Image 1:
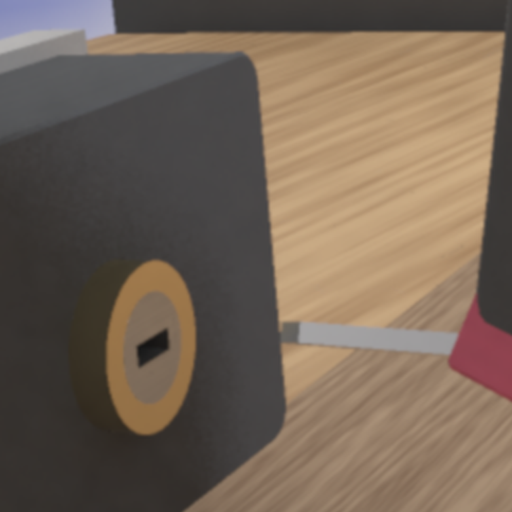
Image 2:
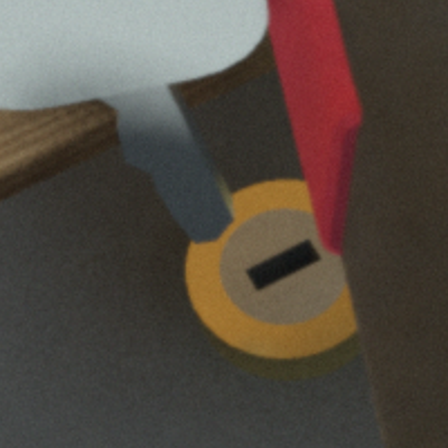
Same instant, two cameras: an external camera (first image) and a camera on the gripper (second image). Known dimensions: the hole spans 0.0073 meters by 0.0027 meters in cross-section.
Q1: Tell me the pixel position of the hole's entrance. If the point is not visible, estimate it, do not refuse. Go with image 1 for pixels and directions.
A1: x=152, y=347
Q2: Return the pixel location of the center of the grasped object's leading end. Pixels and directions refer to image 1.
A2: x=284, y=332
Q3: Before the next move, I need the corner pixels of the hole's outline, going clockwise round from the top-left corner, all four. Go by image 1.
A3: x=135, y=346, x=167, y=326, x=169, y=349, x=137, y=369
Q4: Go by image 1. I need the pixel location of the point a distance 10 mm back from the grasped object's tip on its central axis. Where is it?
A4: x=368, y=339
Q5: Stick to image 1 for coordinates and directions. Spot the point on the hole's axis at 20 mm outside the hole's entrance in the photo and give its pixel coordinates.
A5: x=312, y=359
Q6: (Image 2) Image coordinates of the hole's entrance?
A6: x=283, y=265
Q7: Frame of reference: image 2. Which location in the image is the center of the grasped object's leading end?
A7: x=205, y=231
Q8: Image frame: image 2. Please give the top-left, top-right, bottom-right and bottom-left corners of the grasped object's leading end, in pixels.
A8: x=193, y=222, x=215, y=218, x=217, y=240, x=195, y=244
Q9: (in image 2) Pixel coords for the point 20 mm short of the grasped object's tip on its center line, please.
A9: x=141, y=112
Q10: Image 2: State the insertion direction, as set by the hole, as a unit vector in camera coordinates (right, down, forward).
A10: [0.22, 0.65, 0.73]
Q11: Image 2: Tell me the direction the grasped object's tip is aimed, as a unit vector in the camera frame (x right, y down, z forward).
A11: [0.33, 0.63, 0.70]
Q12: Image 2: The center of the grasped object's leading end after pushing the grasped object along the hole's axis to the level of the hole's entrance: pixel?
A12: x=225, y=299
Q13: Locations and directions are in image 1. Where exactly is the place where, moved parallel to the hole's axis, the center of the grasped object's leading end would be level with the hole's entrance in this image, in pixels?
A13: x=181, y=325
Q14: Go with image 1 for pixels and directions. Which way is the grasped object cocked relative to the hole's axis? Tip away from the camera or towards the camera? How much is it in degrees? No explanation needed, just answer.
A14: 6.6° towards
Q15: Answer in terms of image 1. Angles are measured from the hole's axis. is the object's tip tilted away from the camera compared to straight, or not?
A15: no
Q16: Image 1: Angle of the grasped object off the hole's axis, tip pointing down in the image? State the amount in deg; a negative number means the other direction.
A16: -0.4
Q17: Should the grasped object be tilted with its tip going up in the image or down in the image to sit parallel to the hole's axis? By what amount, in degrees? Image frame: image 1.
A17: 0.4° down
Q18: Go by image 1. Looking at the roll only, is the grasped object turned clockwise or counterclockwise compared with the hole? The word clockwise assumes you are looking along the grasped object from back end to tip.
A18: clockwise
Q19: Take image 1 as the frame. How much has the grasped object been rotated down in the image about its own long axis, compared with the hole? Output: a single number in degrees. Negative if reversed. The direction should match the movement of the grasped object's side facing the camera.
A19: -22.8
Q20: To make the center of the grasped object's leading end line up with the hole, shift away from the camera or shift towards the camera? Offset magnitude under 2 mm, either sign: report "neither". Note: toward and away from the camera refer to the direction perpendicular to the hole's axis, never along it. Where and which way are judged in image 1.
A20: towards
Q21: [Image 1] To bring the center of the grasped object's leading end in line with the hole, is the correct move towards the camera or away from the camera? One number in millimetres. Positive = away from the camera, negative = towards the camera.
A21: -6.2
